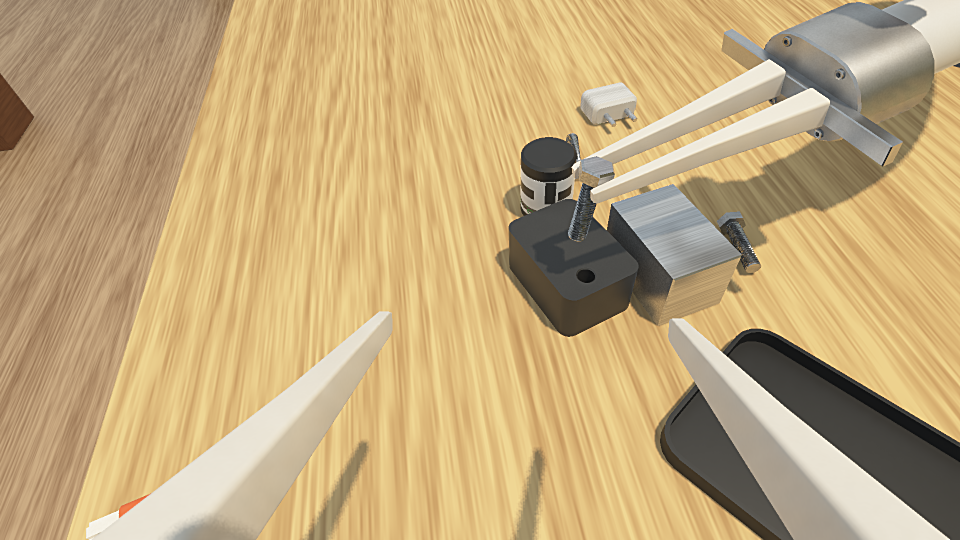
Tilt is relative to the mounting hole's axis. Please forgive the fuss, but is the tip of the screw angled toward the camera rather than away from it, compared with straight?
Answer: Yes

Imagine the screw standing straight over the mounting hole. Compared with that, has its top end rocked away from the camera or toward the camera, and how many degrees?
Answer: Away from the camera, 6 degrees.

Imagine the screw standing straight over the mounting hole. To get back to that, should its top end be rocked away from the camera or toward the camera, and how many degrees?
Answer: Toward the camera, 6 degrees.

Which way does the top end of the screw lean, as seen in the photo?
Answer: Right

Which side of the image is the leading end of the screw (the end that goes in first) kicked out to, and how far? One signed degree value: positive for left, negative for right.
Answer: 8°

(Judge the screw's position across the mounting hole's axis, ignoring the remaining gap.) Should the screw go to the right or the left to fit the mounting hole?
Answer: It should go to the right.

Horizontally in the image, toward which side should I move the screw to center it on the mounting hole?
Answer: The right.

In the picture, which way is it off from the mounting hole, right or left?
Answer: left
